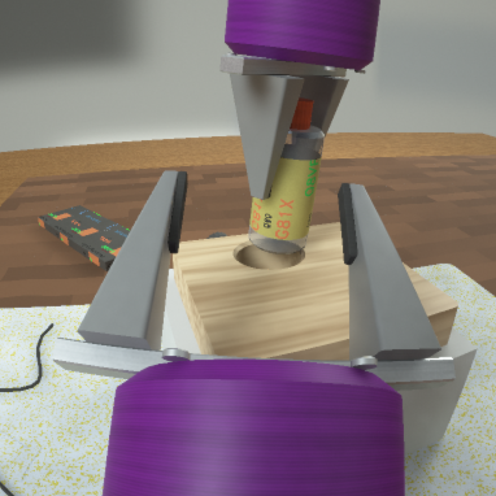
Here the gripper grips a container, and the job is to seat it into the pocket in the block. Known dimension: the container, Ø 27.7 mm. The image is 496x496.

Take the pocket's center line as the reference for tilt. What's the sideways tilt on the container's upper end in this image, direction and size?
Right, 6°

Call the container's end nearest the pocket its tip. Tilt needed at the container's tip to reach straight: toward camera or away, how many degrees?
Toward, 2°

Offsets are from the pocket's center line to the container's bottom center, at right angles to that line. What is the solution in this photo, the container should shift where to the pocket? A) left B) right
A

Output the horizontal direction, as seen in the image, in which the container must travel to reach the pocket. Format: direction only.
left

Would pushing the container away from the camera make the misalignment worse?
Yes
